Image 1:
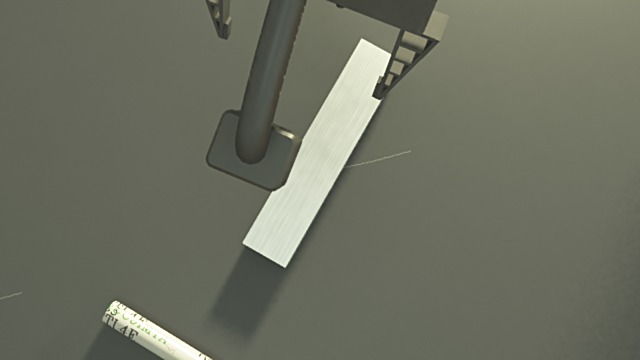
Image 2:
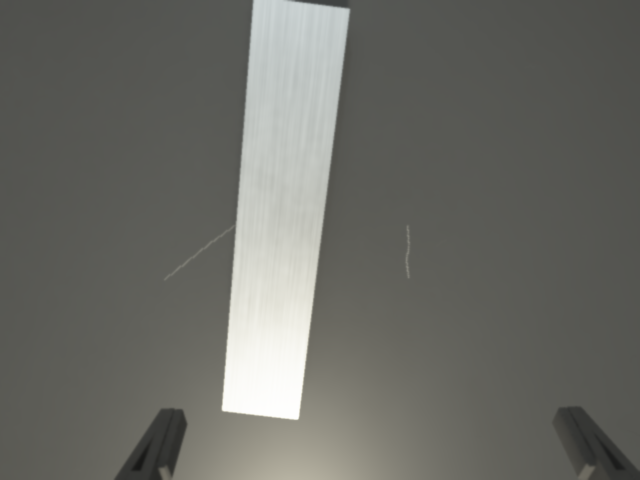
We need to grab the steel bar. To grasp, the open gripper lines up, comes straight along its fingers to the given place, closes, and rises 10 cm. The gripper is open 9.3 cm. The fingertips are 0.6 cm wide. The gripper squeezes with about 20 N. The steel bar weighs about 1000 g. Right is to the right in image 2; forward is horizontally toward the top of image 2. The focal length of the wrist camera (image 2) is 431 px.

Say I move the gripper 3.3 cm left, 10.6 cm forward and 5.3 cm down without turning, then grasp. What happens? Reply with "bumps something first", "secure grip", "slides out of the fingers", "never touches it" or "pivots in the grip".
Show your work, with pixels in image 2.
Open fingertips: (108, 12) and (405, 6)
Their height above the table: 3.9 cm
Way in: clear.
Between the pads: nothing. They close 1.5 cm short of it.
Answer: never touches it

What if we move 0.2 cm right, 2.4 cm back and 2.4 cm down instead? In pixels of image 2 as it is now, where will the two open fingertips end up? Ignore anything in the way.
(220, 431) and (510, 430)

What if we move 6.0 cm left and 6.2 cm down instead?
(83, 314) and (318, 312)

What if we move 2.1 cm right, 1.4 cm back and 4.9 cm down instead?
(285, 363) and (536, 361)

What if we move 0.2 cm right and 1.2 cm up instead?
(180, 449) and (592, 448)

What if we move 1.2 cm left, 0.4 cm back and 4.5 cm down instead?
(192, 343) and (453, 341)

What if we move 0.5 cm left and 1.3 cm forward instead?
(161, 370) and (540, 368)

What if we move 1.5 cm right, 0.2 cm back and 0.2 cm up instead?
(243, 428) and (618, 427)

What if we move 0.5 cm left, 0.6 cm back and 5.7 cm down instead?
(220, 333) and (462, 331)
